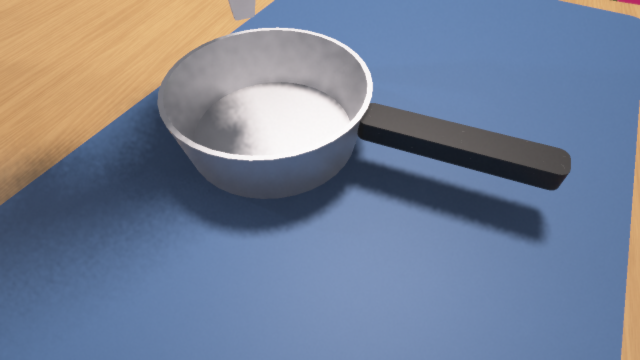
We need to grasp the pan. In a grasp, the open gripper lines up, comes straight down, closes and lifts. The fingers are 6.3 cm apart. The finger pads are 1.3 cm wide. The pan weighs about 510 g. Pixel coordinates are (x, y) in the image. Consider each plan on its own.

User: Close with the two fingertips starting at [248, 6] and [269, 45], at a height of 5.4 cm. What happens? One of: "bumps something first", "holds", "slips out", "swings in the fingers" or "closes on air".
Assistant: closes on air

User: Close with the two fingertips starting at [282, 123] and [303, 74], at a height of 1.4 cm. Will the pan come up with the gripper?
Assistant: No

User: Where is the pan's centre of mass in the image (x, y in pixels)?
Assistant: [281, 119]
